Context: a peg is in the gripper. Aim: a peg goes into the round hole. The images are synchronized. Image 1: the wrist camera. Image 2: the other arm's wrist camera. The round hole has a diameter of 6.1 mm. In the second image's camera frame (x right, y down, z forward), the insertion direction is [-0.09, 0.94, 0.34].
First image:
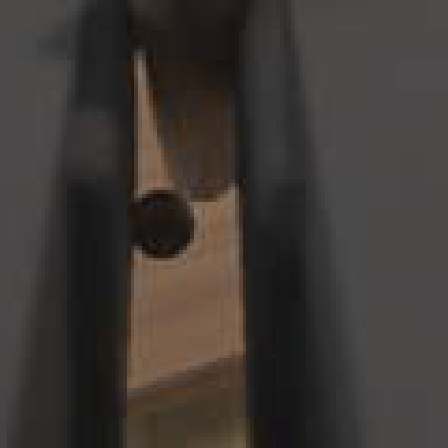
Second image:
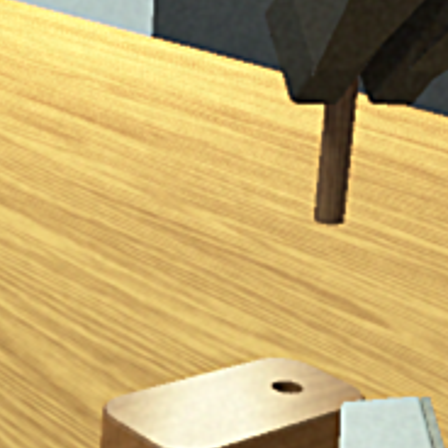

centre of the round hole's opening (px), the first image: x=161, y=224
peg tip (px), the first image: x=201, y=163
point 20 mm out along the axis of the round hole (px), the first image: x=158, y=173
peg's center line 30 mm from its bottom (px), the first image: x=188, y=51
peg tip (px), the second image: x=328, y=220
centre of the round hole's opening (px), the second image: x=287, y=387
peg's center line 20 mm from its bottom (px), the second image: x=339, y=110
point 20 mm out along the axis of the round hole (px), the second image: x=298, y=287
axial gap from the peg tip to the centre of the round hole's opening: 33 mm
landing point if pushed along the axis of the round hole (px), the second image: x=308, y=390
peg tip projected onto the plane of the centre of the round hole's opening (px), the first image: x=198, y=249
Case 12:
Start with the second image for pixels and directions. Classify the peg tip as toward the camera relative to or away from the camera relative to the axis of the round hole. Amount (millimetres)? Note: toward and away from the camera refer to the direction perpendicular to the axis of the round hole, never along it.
0 mm
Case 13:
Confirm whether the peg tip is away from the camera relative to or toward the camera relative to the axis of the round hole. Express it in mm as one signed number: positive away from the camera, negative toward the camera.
0
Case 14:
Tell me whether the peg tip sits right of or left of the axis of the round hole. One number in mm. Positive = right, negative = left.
4
